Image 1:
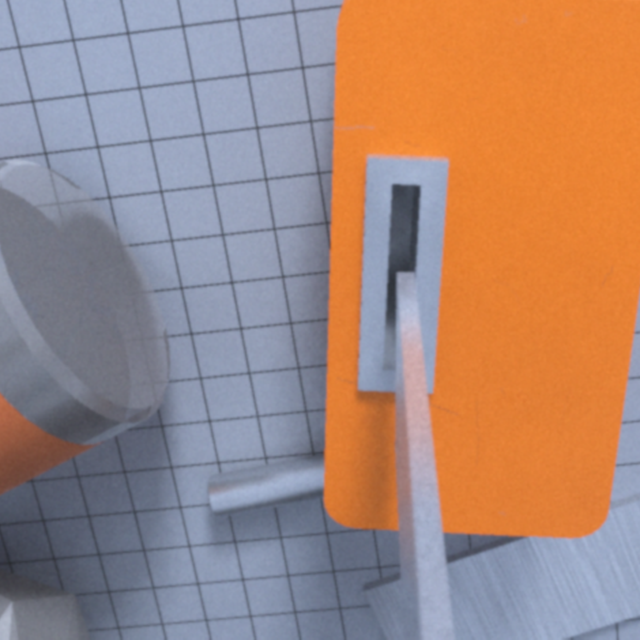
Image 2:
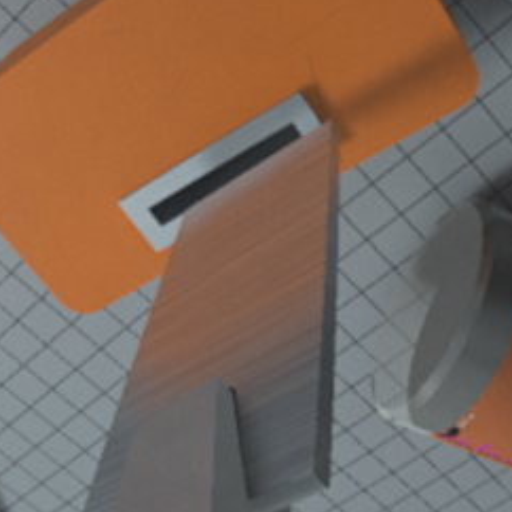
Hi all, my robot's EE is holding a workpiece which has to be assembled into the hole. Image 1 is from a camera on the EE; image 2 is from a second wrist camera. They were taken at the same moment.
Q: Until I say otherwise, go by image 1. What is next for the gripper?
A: Twist the workpiece 2° clockwise, as seen from its back end. Move the workpiece 9.8 mm closer to the camera. Then push it straight in.
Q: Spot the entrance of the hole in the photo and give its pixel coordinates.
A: [401, 280]
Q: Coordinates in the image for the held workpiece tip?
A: [404, 363]
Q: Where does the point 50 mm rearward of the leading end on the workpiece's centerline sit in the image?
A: [418, 560]
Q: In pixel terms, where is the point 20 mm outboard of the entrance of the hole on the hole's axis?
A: [402, 333]
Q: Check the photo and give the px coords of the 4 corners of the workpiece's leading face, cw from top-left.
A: [396, 272], [414, 272], [411, 450], [395, 450]
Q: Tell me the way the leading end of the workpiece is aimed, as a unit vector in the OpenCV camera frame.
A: [0.00, -0.35, 0.94]
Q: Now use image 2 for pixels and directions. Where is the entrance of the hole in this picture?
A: [224, 175]
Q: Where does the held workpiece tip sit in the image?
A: [260, 171]
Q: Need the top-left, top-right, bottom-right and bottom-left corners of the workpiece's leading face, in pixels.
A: [185, 210], [331, 118], [340, 130], [194, 221]
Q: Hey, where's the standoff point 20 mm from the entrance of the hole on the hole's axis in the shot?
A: [213, 223]
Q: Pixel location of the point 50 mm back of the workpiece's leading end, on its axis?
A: [229, 322]
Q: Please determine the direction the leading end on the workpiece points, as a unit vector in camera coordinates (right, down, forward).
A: [0.12, -0.54, 0.83]
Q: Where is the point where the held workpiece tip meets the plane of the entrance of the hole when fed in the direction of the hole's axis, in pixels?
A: [264, 147]
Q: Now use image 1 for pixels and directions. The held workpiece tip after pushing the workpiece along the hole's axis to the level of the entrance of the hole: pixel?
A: [403, 333]
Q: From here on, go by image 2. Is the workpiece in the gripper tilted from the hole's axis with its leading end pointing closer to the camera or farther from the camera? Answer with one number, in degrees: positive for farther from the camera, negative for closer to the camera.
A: 0
